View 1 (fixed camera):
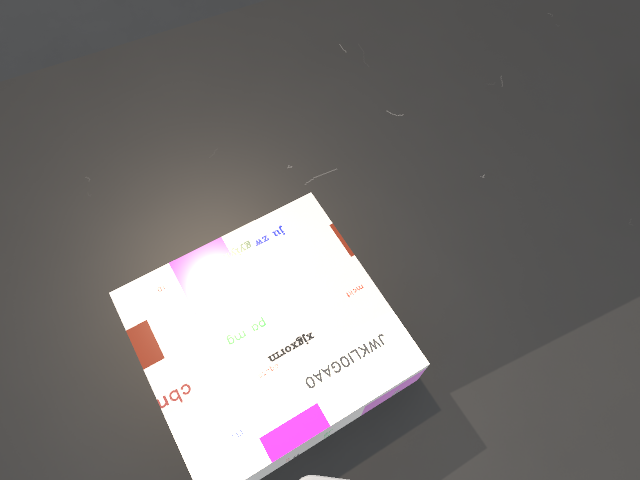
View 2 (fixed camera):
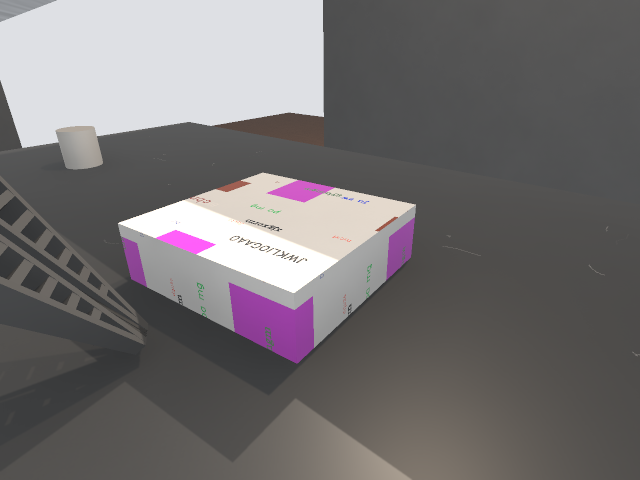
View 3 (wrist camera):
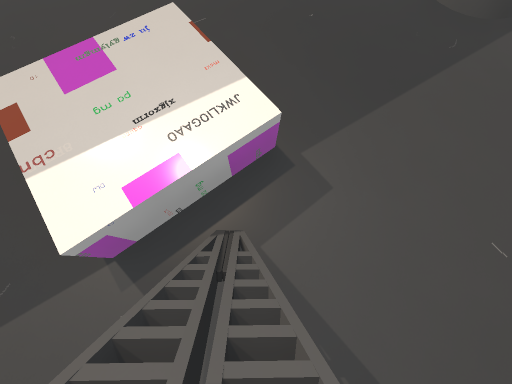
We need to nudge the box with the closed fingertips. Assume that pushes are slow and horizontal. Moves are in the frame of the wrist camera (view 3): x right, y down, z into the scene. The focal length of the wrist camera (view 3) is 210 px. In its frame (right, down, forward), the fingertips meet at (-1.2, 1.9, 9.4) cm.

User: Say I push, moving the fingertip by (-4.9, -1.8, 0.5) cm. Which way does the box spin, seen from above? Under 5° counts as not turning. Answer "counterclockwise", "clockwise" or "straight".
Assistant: clockwise

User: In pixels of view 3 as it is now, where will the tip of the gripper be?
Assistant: (128, 195)
